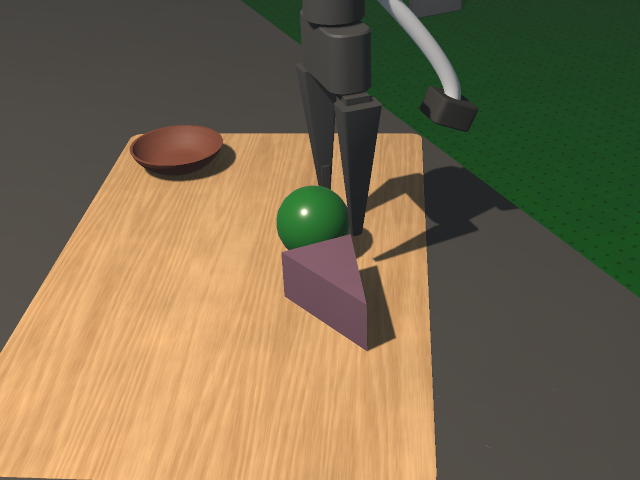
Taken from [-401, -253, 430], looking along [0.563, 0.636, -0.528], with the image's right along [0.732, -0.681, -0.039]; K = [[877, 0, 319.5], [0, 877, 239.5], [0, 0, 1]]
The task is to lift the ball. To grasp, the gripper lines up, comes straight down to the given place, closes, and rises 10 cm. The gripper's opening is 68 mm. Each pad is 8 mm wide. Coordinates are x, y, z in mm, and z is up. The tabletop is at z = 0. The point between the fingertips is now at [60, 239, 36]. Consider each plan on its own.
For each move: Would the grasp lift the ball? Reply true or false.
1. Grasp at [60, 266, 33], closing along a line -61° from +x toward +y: false
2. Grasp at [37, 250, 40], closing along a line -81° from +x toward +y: true
